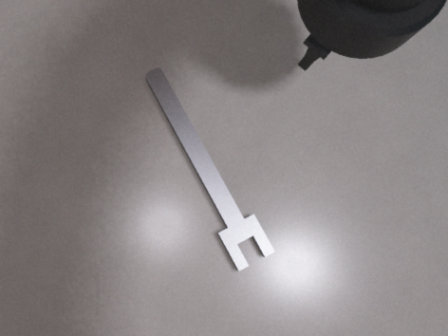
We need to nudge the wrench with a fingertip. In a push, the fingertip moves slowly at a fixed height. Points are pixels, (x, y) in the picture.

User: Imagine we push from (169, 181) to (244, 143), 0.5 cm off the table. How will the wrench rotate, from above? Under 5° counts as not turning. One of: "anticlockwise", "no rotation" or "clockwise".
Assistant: clockwise
